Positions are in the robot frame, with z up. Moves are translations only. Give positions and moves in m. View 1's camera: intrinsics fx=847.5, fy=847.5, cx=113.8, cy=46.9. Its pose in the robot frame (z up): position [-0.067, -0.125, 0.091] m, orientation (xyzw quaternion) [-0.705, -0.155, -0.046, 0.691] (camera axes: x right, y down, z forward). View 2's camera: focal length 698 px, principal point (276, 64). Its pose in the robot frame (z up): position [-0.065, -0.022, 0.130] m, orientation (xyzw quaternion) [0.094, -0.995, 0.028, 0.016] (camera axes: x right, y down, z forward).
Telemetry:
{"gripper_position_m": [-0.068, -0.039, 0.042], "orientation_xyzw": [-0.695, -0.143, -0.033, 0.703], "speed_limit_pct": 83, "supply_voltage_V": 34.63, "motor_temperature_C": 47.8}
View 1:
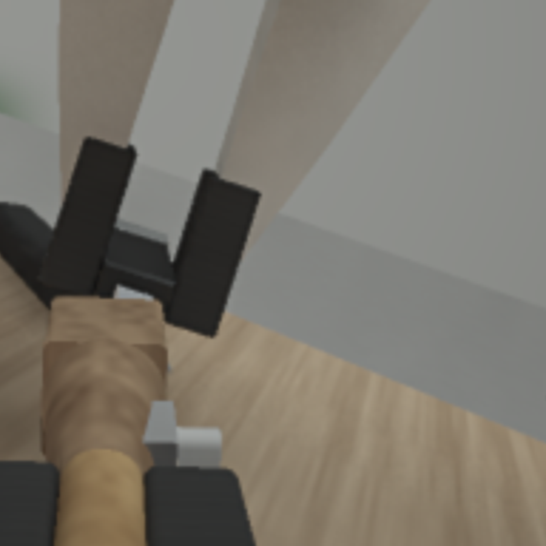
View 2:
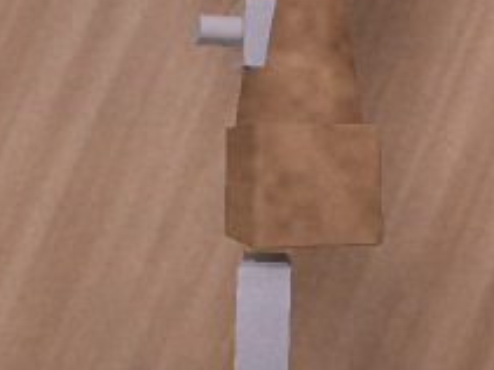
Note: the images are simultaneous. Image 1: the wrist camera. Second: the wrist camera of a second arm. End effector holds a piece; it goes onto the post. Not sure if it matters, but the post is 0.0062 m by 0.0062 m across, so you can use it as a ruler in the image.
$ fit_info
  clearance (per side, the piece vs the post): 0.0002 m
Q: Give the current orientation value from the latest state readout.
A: [-0.695, -0.143, -0.033, 0.703]
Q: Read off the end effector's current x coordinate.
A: -0.068 m
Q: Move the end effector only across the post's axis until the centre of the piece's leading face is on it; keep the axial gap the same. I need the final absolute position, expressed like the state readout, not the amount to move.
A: [-0.064, -0.038, 0.041]
